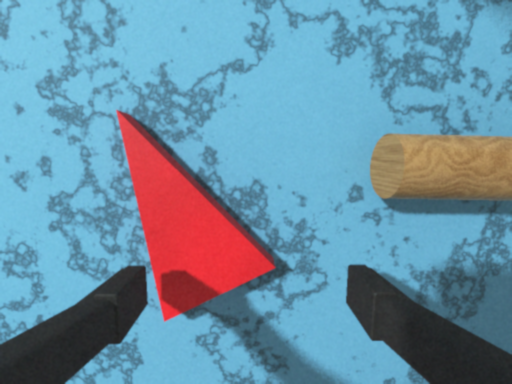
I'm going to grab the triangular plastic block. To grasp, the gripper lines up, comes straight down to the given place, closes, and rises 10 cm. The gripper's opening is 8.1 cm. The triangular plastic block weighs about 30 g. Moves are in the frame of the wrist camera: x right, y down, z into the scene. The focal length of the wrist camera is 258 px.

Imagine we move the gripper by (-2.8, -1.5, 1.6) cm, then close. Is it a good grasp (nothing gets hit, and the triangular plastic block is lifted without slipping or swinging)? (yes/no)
yes
